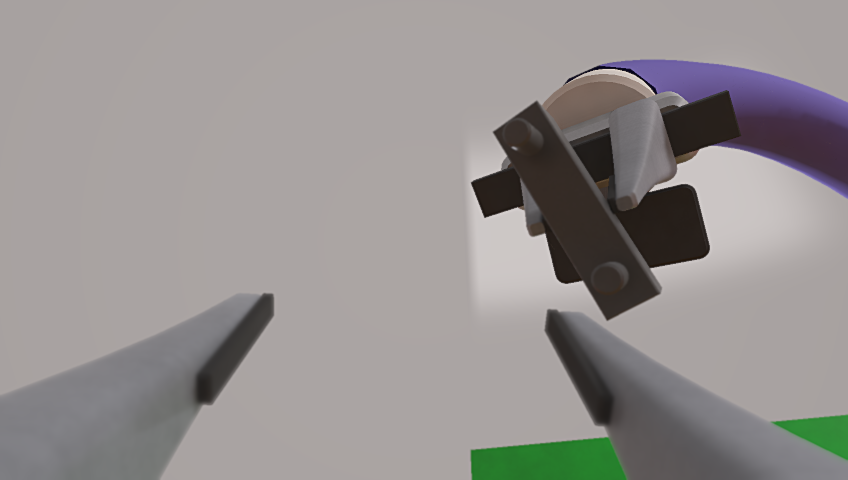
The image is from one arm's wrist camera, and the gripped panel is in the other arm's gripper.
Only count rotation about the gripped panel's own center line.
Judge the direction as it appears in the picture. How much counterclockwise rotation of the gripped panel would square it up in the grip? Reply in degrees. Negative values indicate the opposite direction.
-15
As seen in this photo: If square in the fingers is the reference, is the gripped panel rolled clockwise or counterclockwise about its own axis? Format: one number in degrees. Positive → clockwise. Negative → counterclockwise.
-15
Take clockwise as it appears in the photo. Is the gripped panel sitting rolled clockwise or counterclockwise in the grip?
counterclockwise
